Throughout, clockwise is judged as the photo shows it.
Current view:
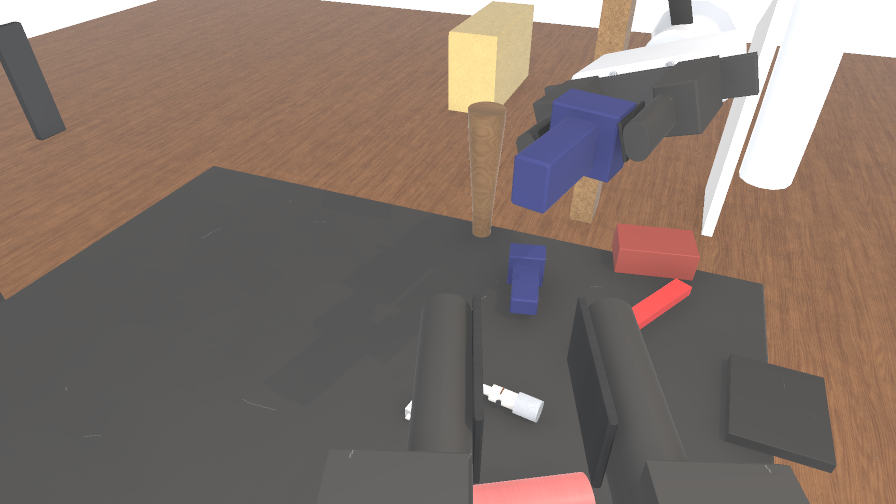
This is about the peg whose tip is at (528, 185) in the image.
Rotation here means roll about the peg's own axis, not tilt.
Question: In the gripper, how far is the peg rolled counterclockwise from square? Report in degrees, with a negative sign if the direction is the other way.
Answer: -20
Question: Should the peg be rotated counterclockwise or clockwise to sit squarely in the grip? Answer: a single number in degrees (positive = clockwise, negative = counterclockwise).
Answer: -20
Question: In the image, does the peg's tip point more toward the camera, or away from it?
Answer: Toward
